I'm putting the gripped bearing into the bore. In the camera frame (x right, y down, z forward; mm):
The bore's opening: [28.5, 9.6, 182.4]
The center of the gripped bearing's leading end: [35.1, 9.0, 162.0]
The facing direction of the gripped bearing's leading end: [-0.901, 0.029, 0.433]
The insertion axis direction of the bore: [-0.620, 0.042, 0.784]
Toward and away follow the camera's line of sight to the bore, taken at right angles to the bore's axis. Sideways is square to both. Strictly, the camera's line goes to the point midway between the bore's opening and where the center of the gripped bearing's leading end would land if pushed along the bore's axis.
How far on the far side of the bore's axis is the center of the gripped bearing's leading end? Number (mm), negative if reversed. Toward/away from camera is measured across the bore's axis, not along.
-7
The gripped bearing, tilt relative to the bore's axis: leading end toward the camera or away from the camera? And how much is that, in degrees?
26° toward
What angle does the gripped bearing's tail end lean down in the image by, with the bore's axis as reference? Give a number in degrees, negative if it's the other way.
0
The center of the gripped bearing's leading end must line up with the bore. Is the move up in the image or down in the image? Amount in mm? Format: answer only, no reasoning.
0 mm
